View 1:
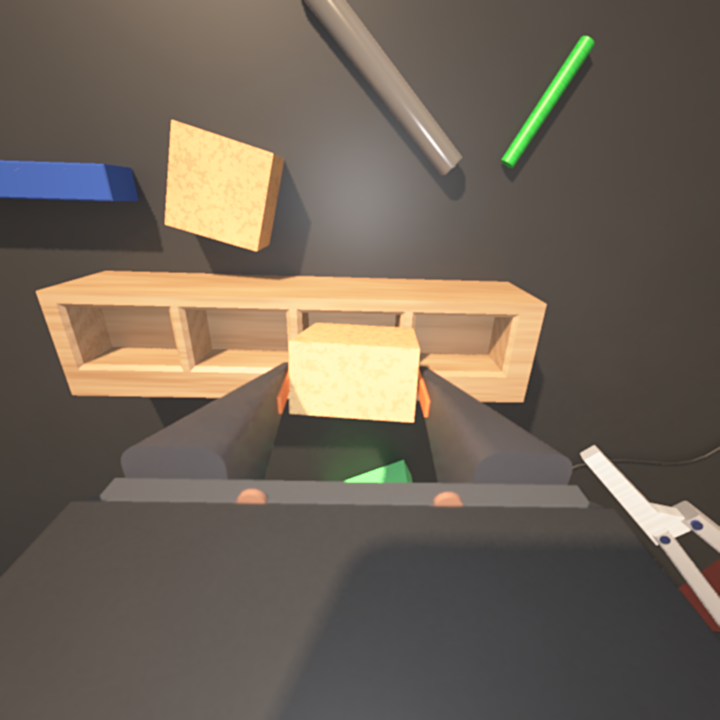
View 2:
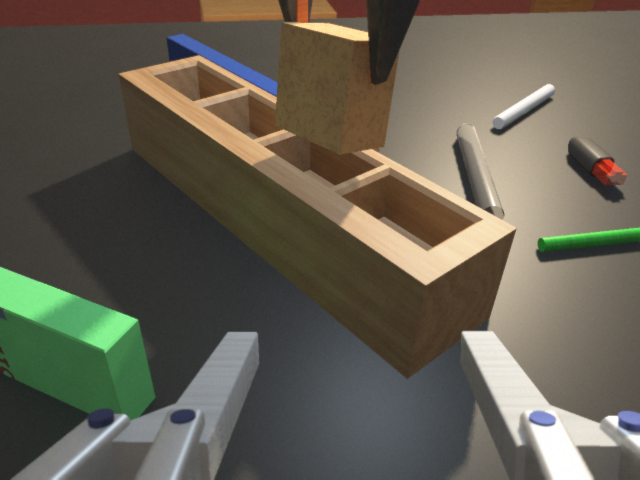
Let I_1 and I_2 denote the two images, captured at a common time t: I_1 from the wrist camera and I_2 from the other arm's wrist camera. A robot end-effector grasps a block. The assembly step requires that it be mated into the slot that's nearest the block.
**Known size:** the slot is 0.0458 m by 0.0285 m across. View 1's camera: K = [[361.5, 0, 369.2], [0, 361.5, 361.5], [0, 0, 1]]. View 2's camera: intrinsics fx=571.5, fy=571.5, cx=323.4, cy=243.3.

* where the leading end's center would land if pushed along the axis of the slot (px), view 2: (327, 158)
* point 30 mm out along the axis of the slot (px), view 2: (321, 88)
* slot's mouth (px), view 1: (351, 343)
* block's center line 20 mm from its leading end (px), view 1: (358, 365)
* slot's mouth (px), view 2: (319, 153)
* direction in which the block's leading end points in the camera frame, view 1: [0.07, -0.25, 0.97]
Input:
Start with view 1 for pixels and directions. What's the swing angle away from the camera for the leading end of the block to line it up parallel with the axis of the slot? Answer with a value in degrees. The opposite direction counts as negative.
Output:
-10
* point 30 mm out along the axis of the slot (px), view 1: (349, 371)
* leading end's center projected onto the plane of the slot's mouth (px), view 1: (362, 344)
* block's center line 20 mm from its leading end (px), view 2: (333, 89)
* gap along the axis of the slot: 10.7 mm
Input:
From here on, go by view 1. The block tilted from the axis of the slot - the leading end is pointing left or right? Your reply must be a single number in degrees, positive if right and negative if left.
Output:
6
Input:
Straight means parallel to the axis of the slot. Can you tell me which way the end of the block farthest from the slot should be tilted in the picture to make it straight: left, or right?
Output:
Right
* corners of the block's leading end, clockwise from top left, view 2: (274, 125), (318, 120), (384, 147), (339, 154)
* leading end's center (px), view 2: (328, 136)
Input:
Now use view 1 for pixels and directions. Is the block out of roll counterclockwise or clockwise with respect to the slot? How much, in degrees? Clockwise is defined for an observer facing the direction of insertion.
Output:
1 degree clockwise
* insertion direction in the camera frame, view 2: [-0.04, 0.79, 0.61]
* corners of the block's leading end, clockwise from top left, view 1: (316, 322), (413, 328), (408, 383), (315, 377)
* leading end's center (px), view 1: (363, 353)
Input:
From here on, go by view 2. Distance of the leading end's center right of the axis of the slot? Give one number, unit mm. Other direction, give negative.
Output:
3.5
